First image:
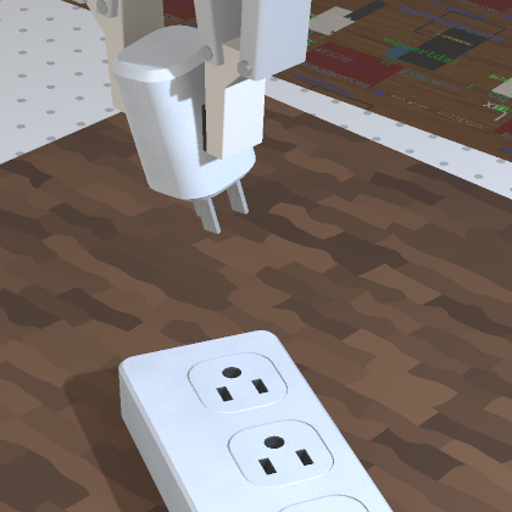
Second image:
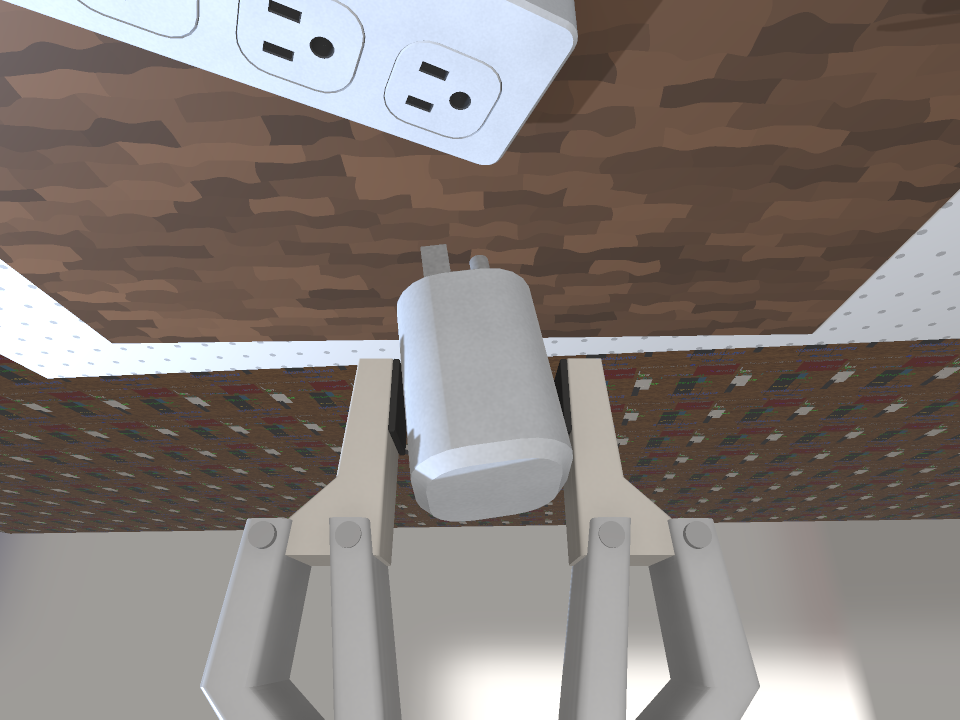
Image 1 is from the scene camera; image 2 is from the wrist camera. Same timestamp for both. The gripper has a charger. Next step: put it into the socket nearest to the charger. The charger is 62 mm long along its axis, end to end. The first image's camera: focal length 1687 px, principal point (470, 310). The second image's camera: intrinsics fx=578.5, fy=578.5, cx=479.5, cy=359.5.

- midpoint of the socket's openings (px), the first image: (237, 381)
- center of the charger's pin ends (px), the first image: (216, 217)
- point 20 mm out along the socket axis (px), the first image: (236, 333)
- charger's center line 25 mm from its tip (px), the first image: (196, 151)
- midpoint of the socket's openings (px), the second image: (442, 94)
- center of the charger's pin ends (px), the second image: (455, 262)
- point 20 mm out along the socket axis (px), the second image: (440, 142)
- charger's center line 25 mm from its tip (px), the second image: (468, 340)
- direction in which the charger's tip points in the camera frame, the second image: [-0.15, -0.80, 0.58]
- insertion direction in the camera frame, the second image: [0.00, -0.90, 0.43]
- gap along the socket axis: 6.42 cm
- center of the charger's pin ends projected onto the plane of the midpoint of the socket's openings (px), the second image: (460, 85)
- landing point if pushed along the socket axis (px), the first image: (220, 378)

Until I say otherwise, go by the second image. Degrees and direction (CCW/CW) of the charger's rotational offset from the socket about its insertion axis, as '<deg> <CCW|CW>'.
25 CCW

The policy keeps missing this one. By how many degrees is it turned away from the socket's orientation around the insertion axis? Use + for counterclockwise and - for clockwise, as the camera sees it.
25°

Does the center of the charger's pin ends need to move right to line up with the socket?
no

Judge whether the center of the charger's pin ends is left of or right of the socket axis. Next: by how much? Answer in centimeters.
right, 0.52 cm

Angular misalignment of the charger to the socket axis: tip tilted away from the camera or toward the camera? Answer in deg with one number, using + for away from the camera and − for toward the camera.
11

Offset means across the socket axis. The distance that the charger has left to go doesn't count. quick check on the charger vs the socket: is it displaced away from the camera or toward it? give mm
toward the camera, 3.3 mm

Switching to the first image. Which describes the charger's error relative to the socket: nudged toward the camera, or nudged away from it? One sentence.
It's nudged away from the camera.

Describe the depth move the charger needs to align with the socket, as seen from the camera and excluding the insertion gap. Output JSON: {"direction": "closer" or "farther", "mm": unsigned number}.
{"direction": "closer", "mm": 2.0}

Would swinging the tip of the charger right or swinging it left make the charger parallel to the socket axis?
left

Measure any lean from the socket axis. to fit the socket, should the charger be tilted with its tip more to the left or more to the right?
left
